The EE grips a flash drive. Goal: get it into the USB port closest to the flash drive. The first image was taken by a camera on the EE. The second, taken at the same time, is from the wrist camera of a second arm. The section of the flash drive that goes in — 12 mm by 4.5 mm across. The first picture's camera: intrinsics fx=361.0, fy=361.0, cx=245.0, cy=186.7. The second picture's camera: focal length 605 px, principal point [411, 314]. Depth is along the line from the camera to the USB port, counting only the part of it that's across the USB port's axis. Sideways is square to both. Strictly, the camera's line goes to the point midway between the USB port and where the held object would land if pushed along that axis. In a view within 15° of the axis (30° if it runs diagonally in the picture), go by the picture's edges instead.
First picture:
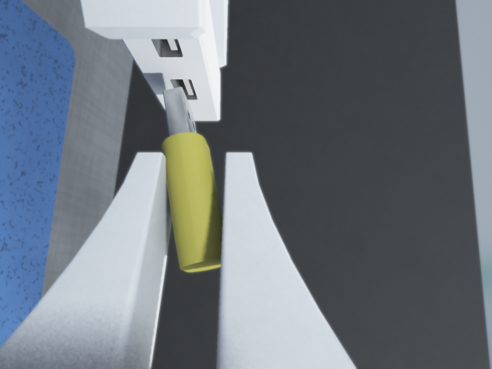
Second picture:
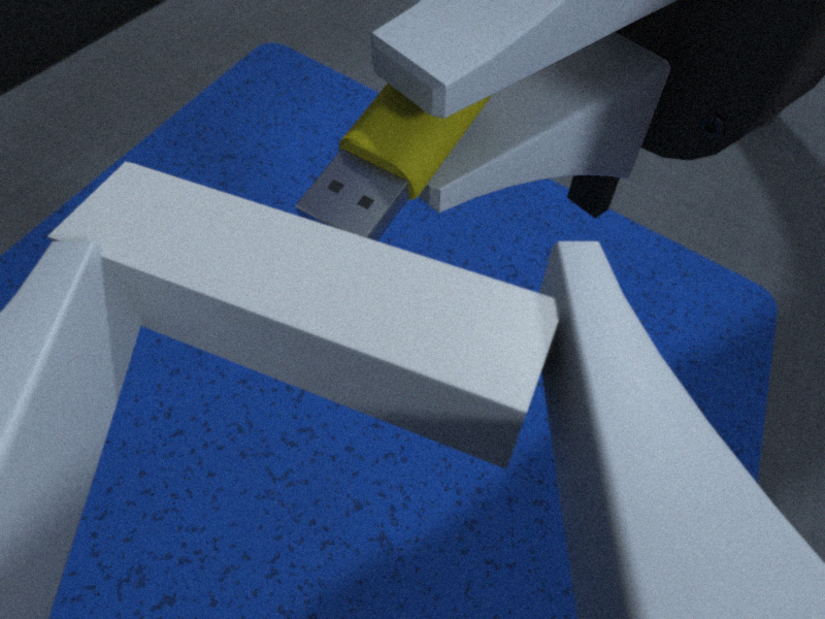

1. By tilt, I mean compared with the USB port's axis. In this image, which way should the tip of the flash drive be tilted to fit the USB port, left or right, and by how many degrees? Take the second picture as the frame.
Right, 3 degrees
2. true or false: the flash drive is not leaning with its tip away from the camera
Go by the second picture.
false
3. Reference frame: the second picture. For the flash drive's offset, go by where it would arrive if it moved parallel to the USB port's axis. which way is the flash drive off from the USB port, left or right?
right
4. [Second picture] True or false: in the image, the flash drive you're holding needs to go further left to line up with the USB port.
True
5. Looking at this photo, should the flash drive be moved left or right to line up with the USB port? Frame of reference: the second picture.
It should be moved left.
